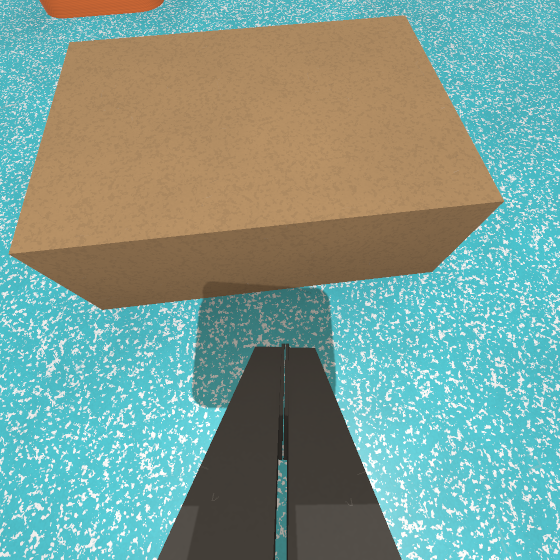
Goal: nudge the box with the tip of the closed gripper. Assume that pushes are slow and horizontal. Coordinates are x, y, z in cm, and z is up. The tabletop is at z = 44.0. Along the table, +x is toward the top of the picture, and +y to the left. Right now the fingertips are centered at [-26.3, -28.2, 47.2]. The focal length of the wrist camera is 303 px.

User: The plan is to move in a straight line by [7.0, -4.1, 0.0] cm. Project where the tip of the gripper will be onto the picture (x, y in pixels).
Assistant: [392, 175]

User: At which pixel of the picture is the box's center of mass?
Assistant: [256, 160]

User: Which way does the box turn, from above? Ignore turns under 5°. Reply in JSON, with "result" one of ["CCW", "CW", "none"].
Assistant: {"result": "CCW"}
